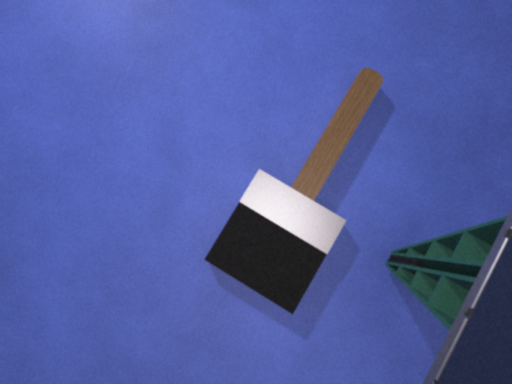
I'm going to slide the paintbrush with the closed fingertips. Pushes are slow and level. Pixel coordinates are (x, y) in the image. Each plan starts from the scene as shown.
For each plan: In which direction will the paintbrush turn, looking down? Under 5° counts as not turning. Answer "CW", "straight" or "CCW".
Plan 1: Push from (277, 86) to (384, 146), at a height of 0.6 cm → CW
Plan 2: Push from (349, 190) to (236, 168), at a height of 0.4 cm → CCW
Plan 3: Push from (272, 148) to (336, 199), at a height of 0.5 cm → CW
